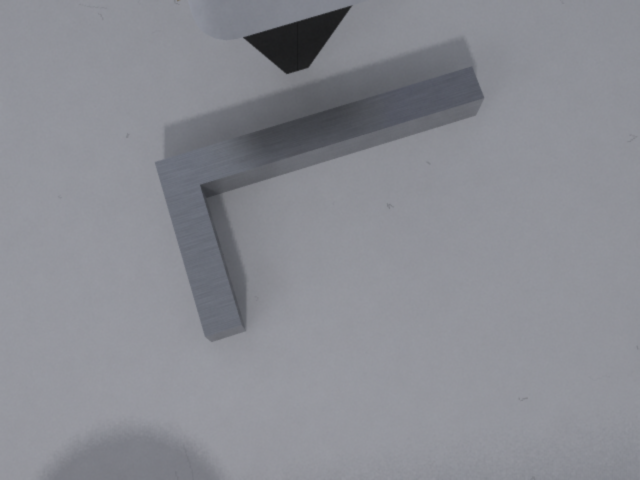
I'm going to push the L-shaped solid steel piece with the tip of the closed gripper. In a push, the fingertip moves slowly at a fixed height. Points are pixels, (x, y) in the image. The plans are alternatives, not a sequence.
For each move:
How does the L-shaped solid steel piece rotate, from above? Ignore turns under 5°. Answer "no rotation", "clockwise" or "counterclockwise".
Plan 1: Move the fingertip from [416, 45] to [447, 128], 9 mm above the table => clockwise
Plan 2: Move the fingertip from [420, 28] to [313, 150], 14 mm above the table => clockwise
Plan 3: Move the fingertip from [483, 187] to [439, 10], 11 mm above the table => counterclockwise
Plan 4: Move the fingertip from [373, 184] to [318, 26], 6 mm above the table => counterclockwise
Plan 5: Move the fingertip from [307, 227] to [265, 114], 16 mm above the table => no rotation
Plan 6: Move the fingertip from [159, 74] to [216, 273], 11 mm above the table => counterclockwise
